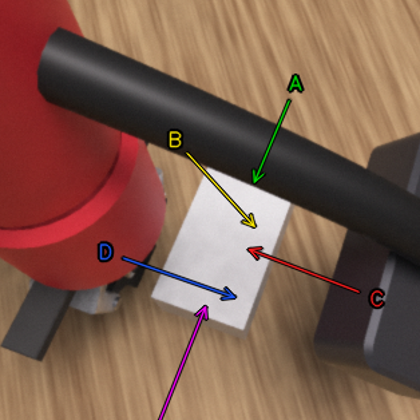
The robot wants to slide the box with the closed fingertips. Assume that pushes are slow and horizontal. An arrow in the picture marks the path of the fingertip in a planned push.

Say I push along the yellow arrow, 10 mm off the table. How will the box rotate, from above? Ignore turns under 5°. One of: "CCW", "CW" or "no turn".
CW
